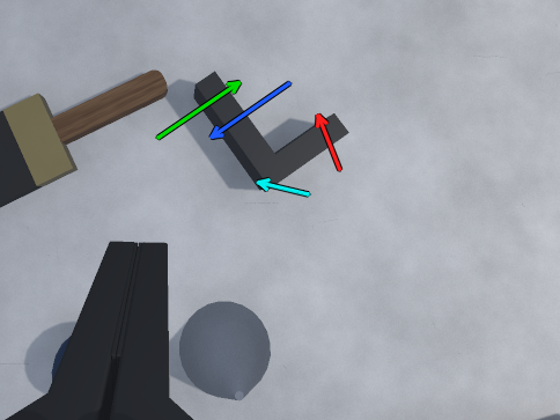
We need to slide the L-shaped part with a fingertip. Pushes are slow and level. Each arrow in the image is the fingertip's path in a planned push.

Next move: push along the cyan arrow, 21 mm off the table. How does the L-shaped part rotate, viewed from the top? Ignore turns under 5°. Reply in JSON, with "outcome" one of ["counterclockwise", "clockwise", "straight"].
{"outcome": "clockwise"}

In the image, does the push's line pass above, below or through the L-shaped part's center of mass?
Below it

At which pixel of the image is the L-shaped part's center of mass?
[262, 138]

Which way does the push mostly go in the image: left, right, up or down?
left

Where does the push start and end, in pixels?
From [308, 194] to [258, 182]
